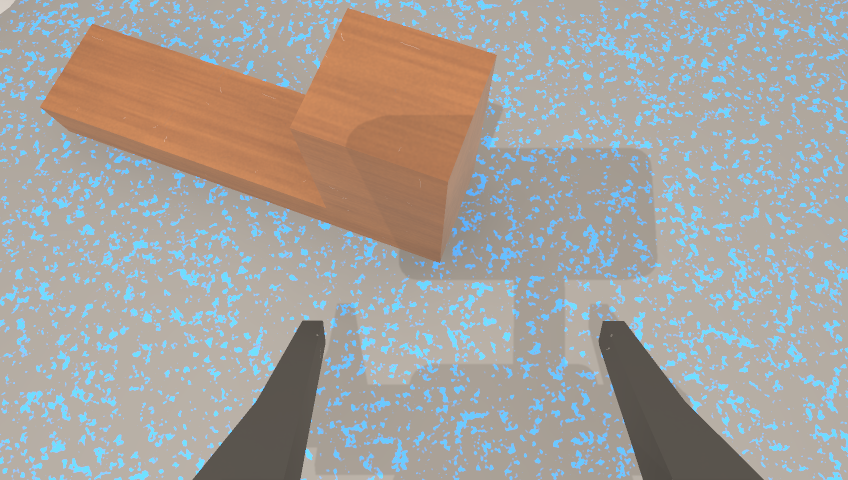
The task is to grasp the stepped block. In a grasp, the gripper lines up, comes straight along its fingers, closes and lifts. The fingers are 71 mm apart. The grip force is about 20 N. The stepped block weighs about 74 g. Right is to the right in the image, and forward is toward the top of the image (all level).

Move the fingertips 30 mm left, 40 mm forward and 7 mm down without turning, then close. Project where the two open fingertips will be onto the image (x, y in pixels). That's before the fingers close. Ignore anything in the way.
[232, 195] and [478, 195]

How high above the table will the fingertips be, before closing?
19 mm

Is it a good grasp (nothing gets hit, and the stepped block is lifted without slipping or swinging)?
Yes.

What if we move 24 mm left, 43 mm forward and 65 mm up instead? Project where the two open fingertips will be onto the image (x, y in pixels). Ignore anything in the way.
[135, 25] and [546, 25]

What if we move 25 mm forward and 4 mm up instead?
[326, 234] and [596, 235]
